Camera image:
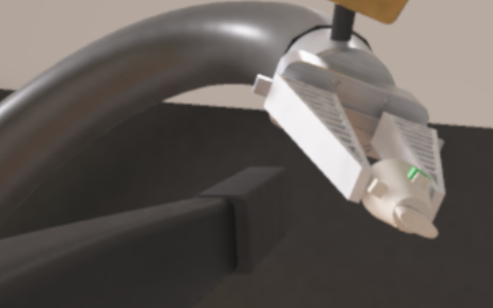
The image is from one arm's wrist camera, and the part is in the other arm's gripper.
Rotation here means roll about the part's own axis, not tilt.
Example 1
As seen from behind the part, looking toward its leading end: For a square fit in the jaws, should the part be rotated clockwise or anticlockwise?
Clockwise
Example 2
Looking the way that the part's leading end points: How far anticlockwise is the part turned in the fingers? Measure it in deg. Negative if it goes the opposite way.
14
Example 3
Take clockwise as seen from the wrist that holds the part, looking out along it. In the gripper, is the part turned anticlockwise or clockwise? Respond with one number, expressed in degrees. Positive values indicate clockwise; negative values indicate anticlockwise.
-14
